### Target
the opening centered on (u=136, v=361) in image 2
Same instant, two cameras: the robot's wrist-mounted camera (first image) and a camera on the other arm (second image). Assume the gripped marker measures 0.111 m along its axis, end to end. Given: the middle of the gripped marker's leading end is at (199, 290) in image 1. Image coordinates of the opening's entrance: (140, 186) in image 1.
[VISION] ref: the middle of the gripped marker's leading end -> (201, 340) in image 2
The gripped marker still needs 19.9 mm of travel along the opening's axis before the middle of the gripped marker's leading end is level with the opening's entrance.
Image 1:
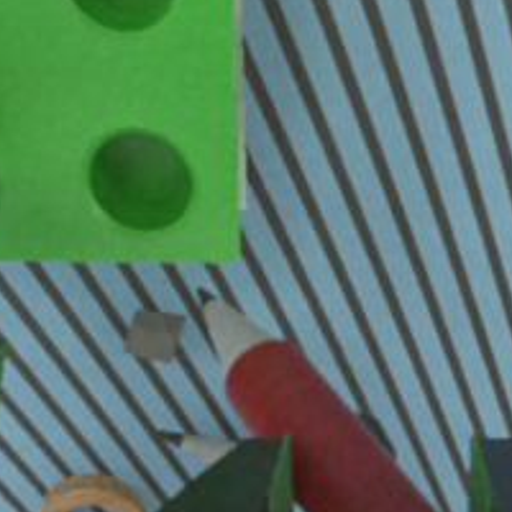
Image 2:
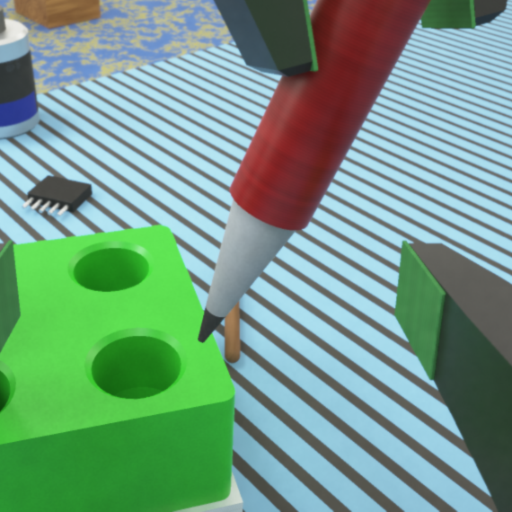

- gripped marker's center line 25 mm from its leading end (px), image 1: (240, 343)
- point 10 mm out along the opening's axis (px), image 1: (136, 201)
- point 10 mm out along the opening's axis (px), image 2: (134, 333)
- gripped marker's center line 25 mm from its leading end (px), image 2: (242, 257)
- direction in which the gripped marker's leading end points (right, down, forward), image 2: [-0.37, 0.80, 0.48]
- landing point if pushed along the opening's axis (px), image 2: (200, 398)
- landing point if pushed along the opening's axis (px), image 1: (202, 254)

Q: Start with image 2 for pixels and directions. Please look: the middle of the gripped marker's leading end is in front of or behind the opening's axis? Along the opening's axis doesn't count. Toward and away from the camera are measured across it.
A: in front

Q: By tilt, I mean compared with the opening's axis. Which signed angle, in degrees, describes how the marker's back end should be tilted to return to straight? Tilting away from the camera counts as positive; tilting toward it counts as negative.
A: -2°

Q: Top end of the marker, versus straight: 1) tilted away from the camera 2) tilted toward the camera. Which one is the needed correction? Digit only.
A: 2

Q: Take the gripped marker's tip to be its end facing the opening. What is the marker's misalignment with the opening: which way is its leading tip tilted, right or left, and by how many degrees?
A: Left, 22 degrees

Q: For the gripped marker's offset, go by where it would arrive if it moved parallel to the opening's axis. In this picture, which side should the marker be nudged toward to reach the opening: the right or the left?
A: It should be nudged toward the left.

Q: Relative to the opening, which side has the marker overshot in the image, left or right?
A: Right
